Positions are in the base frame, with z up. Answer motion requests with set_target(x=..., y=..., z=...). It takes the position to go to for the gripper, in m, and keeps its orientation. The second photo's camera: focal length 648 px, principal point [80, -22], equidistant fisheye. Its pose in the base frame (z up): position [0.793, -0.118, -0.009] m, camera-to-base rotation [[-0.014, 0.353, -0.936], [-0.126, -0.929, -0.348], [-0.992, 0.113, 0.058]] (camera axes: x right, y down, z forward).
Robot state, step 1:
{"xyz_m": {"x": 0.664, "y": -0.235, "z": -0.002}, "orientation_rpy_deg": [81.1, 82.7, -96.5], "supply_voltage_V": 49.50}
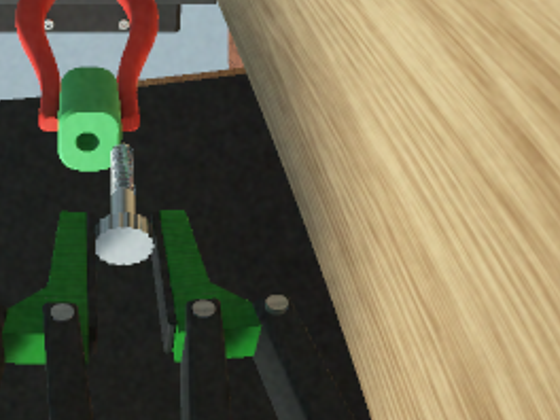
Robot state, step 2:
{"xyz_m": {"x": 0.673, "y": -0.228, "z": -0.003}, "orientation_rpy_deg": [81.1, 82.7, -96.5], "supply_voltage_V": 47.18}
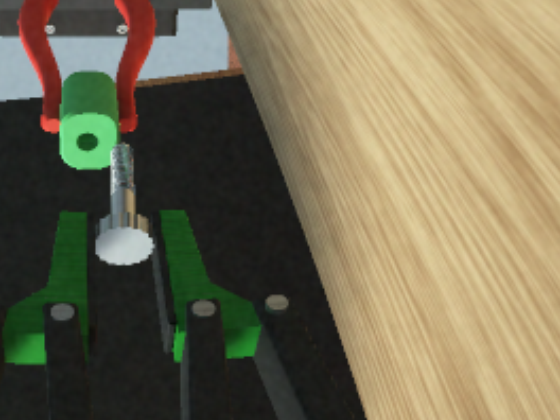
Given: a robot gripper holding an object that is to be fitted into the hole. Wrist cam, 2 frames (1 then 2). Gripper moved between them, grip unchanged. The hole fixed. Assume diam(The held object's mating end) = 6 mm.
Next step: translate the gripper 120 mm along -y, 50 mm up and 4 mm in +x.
set_target(x=0.677, y=-0.348, z=0.047)
